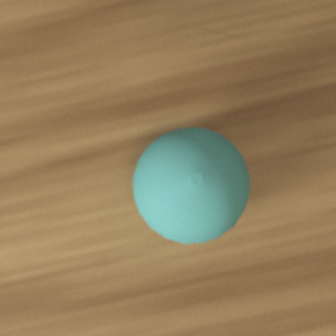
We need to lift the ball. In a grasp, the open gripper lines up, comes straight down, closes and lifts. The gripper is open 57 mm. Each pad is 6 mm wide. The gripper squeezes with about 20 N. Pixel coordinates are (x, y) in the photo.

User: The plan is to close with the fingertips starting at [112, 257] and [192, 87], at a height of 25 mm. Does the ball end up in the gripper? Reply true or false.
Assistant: false
